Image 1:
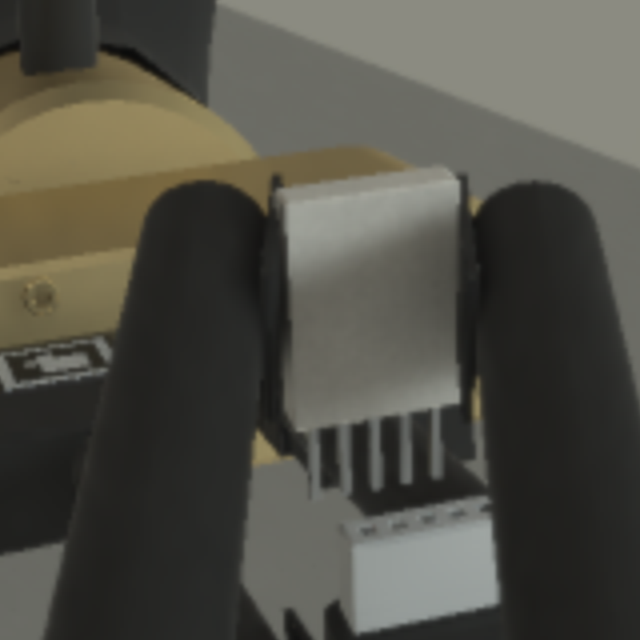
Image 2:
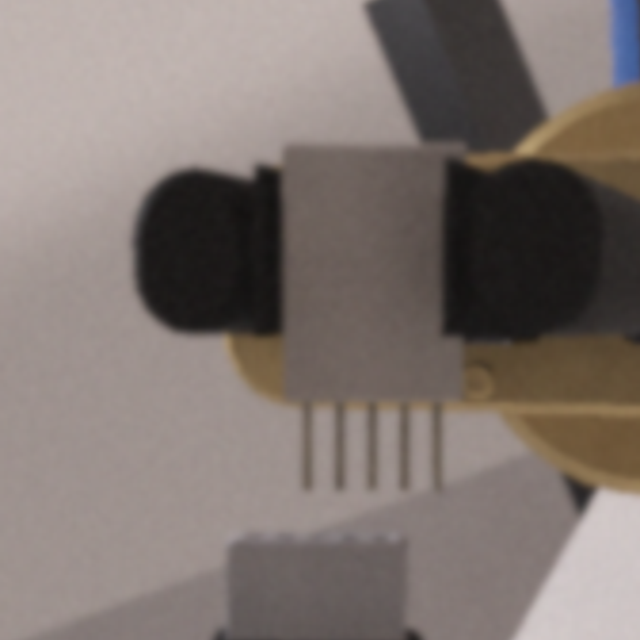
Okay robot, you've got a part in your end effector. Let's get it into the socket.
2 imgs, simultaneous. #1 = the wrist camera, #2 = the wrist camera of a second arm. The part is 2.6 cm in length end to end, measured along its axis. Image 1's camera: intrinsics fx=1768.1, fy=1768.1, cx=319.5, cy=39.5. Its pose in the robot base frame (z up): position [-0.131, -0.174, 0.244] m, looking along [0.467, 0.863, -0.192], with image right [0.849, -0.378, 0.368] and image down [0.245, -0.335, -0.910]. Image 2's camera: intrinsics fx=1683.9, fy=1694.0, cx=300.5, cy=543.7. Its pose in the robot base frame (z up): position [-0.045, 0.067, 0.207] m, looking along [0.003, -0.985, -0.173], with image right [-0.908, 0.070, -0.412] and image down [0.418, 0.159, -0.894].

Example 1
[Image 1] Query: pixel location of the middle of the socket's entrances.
(427, 518)
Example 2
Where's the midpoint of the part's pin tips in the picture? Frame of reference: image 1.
(376, 486)
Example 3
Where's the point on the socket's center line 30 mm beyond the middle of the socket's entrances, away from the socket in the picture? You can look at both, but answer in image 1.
(420, 179)
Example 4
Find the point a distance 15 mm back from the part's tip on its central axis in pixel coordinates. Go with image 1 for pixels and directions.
(370, 319)
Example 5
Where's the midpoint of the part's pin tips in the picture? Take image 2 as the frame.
(371, 490)
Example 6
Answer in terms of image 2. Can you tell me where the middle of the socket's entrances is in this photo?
(317, 537)
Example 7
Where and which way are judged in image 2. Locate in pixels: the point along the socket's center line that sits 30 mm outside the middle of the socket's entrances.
(318, 146)
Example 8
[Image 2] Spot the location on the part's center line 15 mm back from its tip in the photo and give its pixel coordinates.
(373, 297)
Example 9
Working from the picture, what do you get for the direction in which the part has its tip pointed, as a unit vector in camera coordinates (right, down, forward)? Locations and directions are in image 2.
[0.00, 0.97, 0.22]
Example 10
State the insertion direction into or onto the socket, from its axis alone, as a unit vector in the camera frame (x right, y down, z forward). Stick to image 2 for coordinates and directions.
[0.00, 0.97, 0.22]
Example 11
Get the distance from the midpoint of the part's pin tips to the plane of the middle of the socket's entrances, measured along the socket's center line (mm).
3.8
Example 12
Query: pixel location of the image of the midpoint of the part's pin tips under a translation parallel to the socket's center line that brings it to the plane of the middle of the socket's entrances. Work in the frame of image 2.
(371, 537)
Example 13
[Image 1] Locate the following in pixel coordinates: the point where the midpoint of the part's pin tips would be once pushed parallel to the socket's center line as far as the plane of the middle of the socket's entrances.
(377, 527)
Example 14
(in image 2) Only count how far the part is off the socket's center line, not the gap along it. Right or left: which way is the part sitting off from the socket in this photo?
right
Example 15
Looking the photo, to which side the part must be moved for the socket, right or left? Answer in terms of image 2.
Left
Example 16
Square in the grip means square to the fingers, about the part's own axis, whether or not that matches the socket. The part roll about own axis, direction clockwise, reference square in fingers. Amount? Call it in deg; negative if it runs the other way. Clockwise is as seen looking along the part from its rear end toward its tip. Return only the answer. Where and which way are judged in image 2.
-17
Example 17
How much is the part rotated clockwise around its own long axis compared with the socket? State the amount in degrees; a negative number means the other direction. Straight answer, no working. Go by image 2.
0
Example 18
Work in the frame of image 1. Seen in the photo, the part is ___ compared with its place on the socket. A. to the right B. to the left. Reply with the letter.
B
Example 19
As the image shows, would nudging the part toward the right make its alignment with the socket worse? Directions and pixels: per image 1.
No
